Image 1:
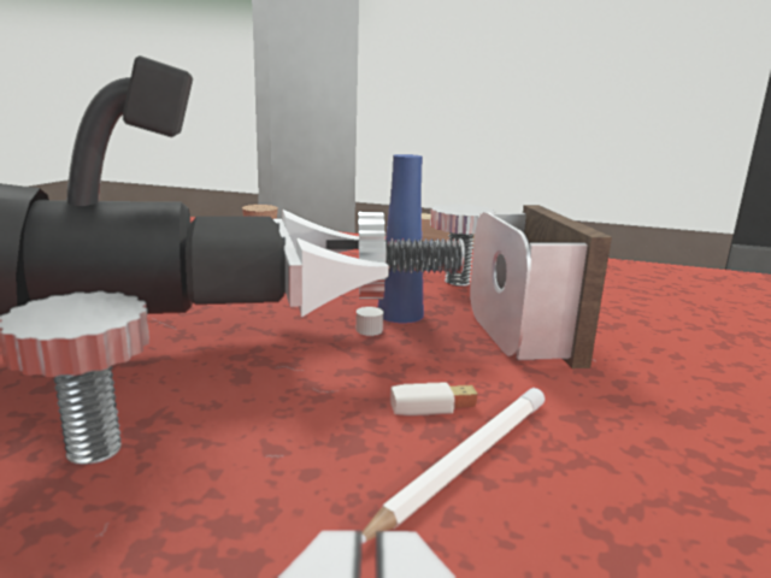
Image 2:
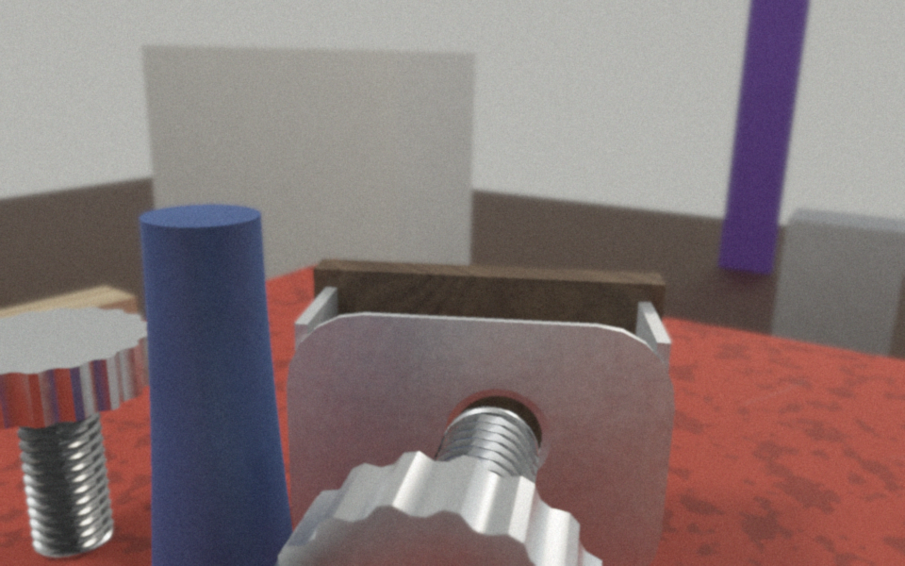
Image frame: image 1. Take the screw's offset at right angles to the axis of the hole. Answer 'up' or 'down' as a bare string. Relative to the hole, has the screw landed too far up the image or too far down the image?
up
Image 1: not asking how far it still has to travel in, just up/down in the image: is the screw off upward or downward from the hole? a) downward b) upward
b
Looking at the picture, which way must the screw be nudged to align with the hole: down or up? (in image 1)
Down
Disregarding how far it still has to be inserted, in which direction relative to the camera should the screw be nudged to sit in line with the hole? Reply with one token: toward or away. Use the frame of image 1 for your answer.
away
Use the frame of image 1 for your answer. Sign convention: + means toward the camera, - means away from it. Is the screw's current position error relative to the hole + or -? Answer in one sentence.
The error is +.
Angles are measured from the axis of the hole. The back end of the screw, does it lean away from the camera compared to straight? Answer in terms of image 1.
Yes
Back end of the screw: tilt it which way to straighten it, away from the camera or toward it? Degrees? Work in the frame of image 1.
Toward the camera, 6.2°
